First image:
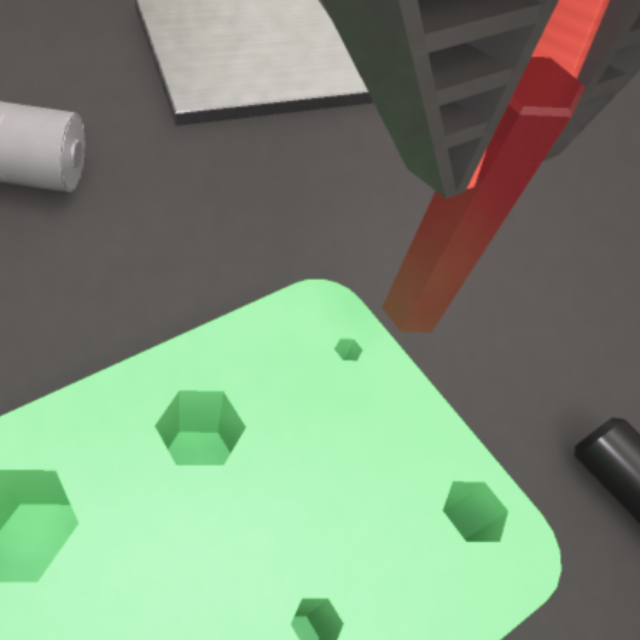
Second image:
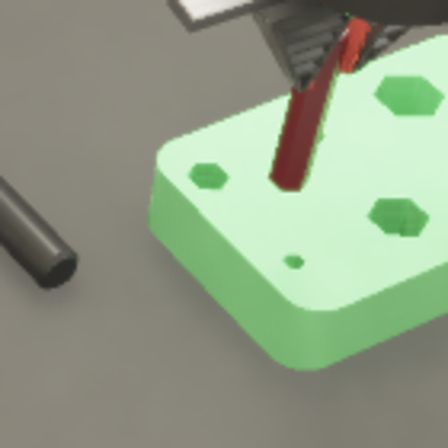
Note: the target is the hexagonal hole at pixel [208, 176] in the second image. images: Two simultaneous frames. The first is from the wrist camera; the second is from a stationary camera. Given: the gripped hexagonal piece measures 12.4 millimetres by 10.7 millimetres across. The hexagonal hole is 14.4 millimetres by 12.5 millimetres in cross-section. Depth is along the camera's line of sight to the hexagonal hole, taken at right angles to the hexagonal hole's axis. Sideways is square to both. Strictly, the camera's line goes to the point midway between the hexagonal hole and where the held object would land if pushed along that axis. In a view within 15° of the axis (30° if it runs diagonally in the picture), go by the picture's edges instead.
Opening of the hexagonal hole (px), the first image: (475, 510)
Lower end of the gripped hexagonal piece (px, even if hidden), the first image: (411, 310)
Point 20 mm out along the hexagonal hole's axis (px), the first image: (519, 479)
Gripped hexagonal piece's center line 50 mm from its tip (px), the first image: (517, 118)
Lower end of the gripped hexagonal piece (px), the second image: (287, 182)
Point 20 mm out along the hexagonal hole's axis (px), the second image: (217, 129)
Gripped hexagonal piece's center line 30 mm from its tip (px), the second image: (309, 102)
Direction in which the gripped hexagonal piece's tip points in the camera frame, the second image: [-0.03, 0.72, 0.70]
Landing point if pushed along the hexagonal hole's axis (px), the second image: (272, 246)
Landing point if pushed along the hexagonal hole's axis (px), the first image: (375, 373)
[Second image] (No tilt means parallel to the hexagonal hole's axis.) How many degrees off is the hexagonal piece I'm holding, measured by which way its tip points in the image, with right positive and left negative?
-2°
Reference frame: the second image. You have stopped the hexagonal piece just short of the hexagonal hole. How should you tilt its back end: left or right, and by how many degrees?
Left, 2°
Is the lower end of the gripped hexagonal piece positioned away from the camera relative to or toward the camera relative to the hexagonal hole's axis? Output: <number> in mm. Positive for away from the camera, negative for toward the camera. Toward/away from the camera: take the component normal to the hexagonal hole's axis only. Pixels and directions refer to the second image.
-27
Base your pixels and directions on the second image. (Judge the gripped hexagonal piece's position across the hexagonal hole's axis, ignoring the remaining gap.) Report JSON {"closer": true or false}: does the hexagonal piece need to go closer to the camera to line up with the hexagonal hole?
{"closer": false}
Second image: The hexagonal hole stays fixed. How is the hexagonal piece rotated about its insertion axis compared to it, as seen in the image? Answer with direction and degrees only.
clockwise 3 degrees
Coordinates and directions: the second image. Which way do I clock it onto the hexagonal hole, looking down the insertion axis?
Counterclockwise
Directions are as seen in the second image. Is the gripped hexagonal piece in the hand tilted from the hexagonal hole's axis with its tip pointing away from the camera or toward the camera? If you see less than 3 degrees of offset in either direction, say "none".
Toward
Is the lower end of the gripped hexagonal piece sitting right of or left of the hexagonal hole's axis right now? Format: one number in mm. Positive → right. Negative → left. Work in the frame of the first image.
-34
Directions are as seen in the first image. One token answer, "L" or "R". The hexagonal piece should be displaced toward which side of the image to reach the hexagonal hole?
R
